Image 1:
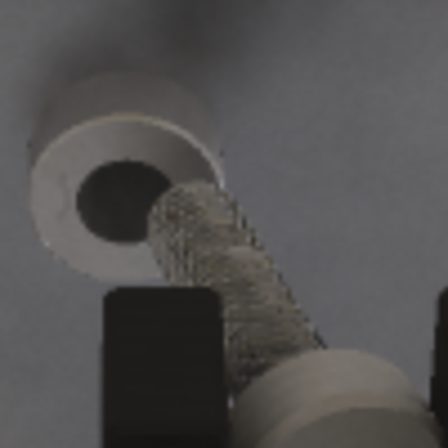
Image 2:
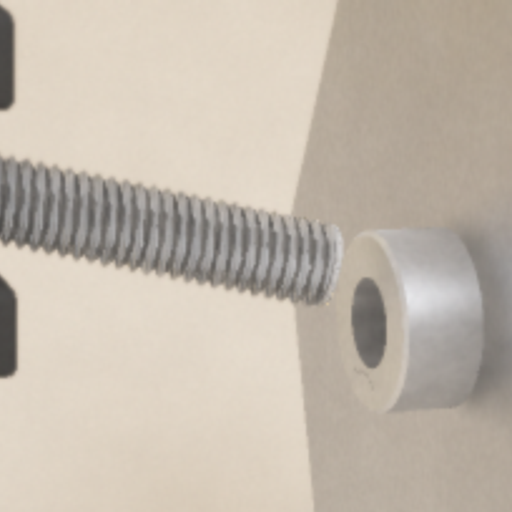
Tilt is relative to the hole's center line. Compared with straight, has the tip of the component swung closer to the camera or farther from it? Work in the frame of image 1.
farther
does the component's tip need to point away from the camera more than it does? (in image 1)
no
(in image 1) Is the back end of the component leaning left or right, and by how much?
Right, 13°
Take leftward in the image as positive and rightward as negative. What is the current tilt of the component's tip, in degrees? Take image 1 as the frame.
13°
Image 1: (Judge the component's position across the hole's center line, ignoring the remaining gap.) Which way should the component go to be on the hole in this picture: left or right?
left
